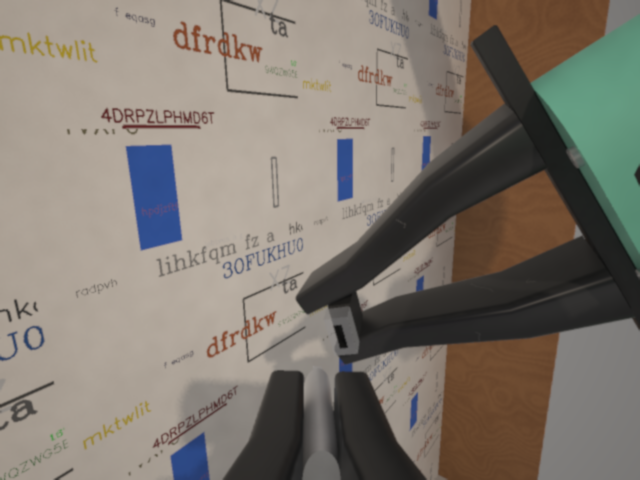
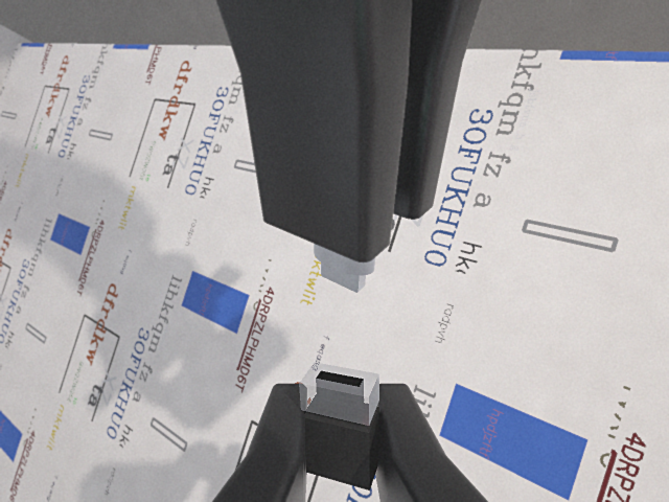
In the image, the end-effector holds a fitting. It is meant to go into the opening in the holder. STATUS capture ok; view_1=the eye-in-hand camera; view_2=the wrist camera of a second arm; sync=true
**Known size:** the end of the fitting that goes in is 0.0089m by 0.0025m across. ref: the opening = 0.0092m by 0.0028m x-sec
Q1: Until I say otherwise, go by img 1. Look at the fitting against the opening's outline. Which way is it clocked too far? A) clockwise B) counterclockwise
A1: A

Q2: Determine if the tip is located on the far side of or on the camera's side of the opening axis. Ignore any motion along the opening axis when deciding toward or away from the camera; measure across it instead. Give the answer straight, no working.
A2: Far side

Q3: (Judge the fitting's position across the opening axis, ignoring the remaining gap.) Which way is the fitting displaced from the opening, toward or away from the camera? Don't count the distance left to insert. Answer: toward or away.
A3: away

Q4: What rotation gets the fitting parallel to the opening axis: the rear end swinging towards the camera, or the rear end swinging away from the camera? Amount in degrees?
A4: Away, 14.6°

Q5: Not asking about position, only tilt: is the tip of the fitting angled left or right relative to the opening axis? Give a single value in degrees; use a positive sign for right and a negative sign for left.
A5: -9.6

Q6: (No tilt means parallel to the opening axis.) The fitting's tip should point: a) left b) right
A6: b
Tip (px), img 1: [316, 379]
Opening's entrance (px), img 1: [340, 336]
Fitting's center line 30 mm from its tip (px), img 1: [320, 455]
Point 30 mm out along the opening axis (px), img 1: [325, 407]
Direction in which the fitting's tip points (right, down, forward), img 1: [-0.01, -0.19, 0.98]
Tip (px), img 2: [342, 281]
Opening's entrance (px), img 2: [339, 378]
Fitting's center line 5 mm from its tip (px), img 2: [343, 261]
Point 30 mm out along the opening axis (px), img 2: [334, 234]
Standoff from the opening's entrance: 19 mm
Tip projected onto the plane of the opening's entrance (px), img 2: [345, 366]
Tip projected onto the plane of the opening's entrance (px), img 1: [327, 339]

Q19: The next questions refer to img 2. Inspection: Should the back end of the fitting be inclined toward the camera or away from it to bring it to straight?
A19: The back end should be inclined 17.1° away from the camera.

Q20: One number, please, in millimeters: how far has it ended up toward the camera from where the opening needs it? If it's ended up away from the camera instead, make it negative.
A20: -4 mm

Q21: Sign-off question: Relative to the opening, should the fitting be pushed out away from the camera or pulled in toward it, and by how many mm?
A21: In toward the camera, 4 mm
